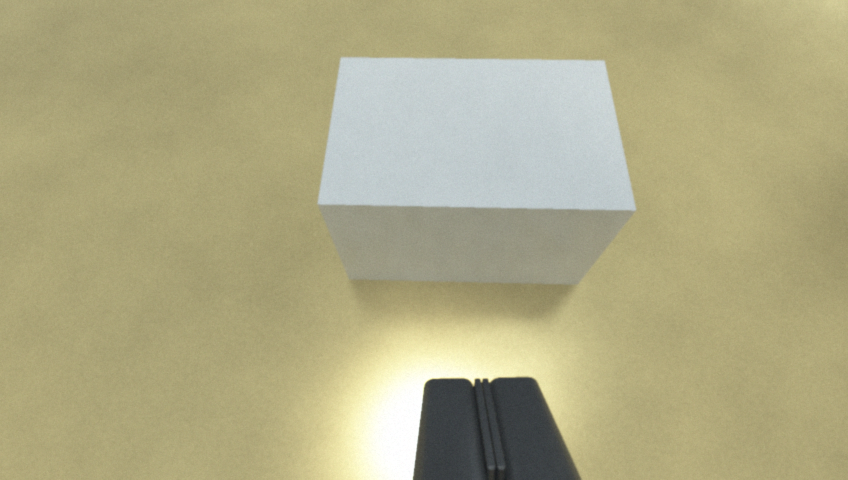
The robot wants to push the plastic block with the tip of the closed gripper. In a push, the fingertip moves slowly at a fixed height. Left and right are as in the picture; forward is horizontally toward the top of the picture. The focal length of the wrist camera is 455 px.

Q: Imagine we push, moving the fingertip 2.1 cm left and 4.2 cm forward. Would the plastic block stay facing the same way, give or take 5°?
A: No

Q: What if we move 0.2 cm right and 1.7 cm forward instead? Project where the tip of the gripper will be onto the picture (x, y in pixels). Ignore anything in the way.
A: [482, 334]
